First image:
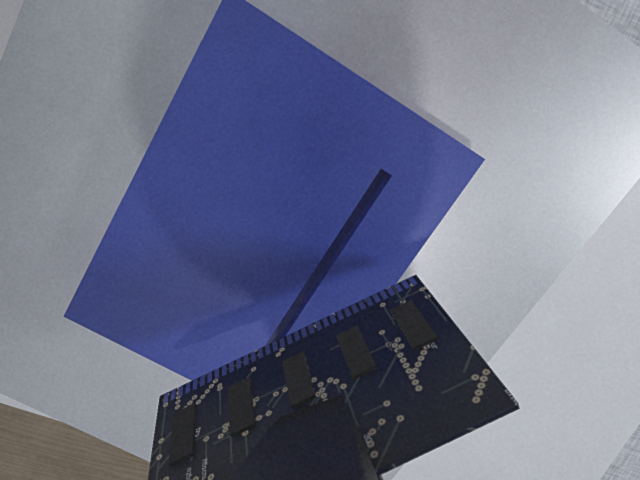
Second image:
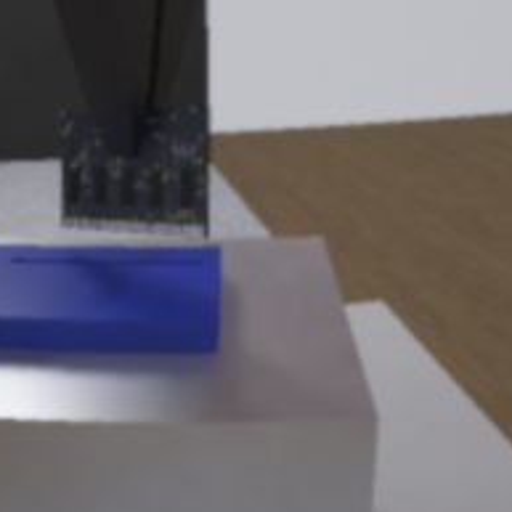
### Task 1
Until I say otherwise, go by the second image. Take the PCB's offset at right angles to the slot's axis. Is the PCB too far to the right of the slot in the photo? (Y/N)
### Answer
Y
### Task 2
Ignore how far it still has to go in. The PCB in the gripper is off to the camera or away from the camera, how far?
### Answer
To the camera, 2 mm.
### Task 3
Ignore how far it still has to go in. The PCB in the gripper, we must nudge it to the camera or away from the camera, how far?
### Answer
Away from the camera, 2 mm.
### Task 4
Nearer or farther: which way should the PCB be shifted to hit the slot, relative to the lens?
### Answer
Farther
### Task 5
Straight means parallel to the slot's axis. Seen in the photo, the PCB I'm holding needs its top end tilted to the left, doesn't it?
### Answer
Yes
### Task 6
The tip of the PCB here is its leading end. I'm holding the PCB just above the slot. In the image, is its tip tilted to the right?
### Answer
No
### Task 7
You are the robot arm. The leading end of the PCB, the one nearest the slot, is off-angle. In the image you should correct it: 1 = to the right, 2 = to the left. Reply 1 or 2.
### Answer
1
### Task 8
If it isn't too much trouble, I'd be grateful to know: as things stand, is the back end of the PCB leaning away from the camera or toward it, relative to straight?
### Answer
Away
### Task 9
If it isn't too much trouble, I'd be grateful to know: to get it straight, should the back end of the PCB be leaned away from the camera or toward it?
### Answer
Toward
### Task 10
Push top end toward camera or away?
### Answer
toward
